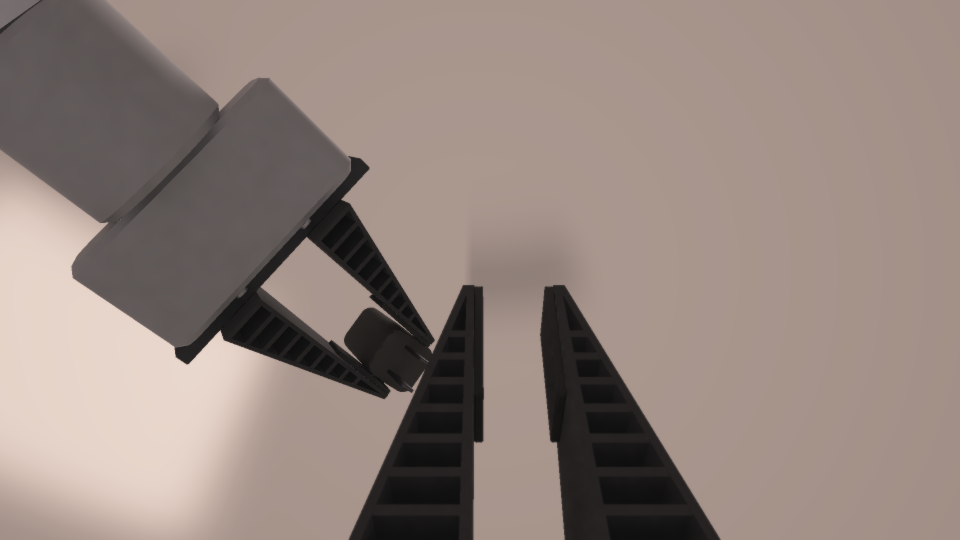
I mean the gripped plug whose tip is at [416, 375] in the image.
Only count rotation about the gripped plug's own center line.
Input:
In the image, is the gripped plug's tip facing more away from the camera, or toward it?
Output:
Toward
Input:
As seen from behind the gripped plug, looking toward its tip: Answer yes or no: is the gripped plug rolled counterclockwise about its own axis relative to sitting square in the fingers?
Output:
No
